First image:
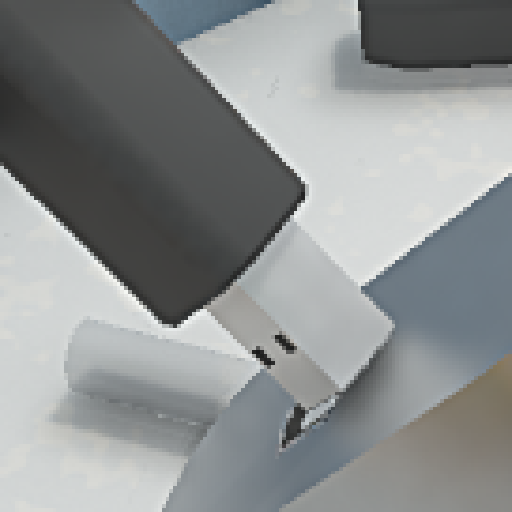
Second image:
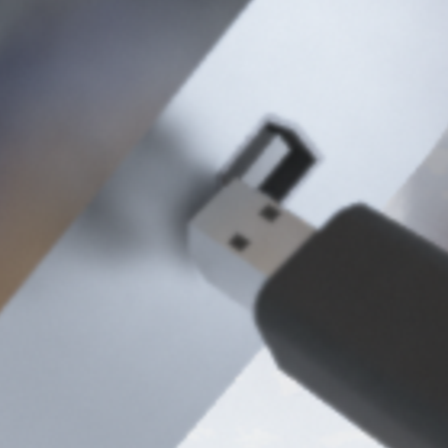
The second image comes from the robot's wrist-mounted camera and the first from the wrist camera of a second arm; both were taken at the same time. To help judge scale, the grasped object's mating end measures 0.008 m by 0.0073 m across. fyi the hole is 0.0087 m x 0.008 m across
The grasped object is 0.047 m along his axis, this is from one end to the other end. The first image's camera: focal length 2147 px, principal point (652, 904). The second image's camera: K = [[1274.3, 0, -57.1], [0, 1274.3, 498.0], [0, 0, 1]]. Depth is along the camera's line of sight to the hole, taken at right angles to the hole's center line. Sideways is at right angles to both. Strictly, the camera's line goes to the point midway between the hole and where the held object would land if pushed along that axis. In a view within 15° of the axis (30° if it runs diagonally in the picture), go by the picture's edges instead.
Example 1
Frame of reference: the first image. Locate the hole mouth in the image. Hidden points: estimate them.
(317, 400)
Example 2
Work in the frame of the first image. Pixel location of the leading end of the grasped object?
(348, 372)
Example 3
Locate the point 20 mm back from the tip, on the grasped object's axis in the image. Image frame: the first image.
(163, 183)
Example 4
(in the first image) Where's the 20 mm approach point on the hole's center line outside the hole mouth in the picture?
(120, 239)
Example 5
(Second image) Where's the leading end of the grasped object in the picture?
(222, 223)
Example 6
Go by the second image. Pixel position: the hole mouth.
(265, 173)
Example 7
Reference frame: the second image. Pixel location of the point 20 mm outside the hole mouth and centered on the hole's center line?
(426, 260)
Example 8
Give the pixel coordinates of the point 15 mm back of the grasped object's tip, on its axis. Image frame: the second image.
(343, 304)
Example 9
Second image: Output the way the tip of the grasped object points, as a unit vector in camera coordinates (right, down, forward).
[-0.53, -0.58, 0.63]
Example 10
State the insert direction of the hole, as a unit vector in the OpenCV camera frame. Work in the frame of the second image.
[-0.45, -0.52, 0.73]
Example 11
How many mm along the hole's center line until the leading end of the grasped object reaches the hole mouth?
0.7 mm
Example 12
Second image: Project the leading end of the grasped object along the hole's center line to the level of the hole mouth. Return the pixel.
(217, 221)
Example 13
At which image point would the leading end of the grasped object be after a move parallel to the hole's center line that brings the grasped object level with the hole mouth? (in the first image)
(355, 378)
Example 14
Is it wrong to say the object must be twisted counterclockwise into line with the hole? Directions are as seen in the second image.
No
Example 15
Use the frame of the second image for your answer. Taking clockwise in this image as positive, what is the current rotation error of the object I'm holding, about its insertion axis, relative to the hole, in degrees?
+9°
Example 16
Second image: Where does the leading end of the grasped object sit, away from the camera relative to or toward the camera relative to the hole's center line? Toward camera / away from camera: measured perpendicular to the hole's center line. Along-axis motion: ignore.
toward
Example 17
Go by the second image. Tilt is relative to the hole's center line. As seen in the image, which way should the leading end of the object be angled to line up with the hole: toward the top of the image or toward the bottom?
bottom
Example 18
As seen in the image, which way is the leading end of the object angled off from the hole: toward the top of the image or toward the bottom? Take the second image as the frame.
top
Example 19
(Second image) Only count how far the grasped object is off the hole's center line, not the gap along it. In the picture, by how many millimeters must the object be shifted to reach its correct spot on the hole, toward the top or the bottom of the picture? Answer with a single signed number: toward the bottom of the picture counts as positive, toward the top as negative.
-5.5 mm
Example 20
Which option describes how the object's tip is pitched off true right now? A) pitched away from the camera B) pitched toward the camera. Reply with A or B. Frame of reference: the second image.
B
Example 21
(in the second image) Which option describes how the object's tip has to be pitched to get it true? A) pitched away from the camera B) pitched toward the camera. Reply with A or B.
A
